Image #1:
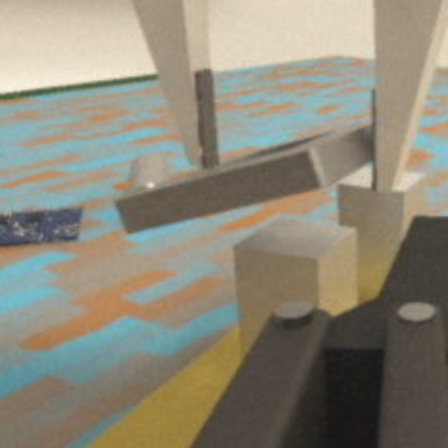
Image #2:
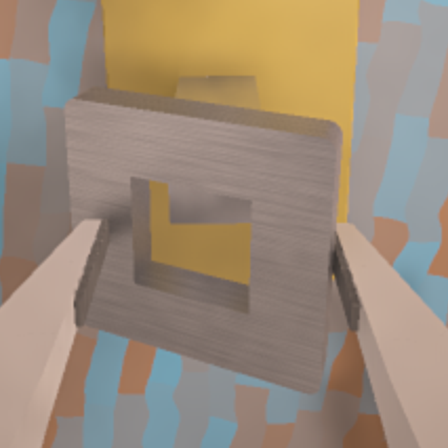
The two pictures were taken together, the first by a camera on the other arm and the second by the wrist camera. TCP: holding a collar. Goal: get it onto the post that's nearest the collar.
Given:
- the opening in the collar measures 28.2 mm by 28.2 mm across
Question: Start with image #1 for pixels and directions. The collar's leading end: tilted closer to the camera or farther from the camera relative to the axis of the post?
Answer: Closer

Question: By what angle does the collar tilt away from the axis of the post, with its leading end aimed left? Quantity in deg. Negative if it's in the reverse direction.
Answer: -17

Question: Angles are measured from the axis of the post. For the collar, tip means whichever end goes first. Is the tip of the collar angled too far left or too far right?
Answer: Too far right

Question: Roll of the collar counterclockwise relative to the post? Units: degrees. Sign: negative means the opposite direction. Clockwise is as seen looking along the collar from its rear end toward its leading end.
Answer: -1
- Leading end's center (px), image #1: x=283, y=181
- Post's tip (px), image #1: x=297, y=236
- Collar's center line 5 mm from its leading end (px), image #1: x=277, y=164
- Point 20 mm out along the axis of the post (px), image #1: x=295, y=170
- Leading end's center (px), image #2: x=204, y=222
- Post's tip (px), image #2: x=216, y=180
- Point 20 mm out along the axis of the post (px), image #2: x=216, y=224
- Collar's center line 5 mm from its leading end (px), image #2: x=196, y=234
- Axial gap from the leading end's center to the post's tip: 16.8 mm
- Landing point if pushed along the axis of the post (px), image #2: x=205, y=185
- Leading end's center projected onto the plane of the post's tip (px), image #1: x=286, y=237

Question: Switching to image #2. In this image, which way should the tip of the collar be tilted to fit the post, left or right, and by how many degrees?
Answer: Left, 20 degrees
